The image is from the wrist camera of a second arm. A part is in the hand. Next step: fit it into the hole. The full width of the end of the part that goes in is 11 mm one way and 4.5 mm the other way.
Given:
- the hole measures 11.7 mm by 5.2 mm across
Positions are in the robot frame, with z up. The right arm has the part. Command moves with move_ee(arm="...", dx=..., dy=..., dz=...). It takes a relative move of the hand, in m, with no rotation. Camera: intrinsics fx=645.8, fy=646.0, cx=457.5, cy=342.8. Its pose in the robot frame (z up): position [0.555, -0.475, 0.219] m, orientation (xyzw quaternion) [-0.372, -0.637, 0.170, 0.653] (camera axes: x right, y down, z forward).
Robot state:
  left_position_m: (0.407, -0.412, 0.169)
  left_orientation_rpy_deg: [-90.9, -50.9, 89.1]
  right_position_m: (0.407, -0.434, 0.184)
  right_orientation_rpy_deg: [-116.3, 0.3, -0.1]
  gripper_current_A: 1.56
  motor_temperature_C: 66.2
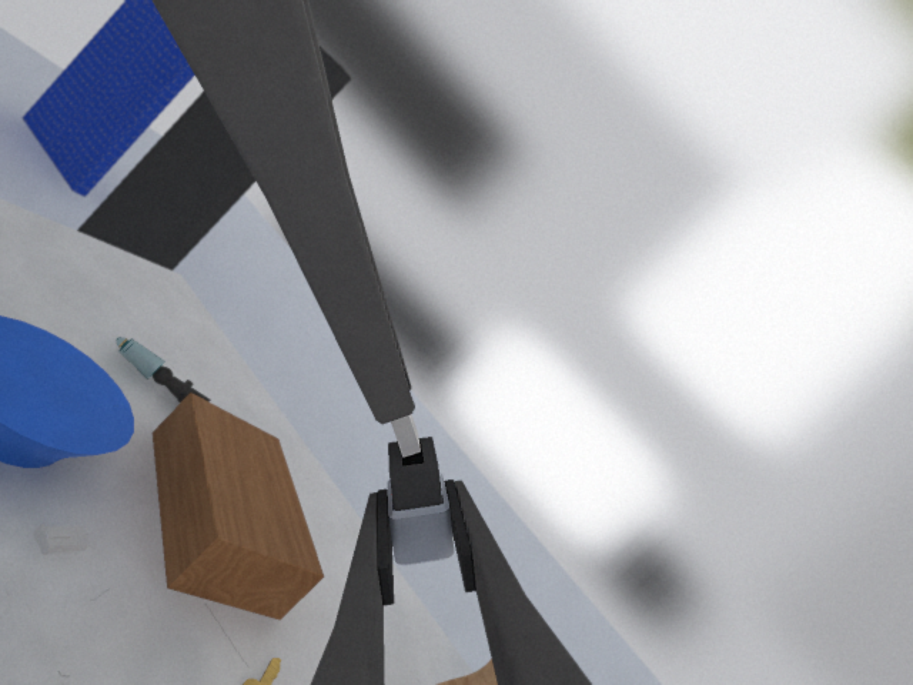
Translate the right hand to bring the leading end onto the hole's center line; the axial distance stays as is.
move_ee(arm="right", dx=0.004, dy=0.000, dz=0.000)
